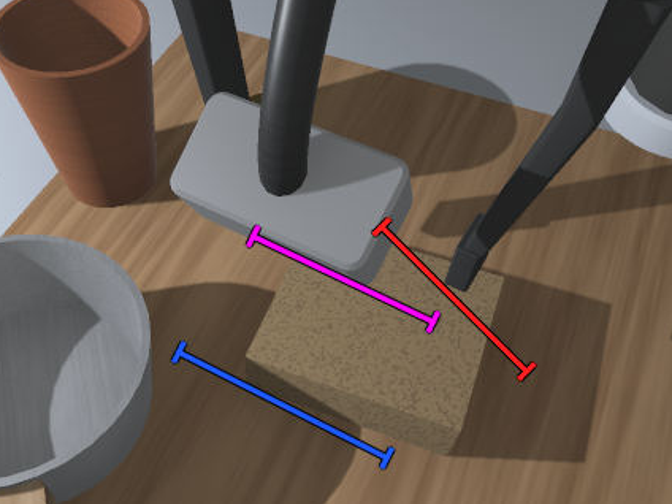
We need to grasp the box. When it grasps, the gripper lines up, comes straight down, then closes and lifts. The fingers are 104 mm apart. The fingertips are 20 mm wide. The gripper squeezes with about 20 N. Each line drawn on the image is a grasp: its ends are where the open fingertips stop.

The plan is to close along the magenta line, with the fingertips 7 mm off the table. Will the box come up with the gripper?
No.
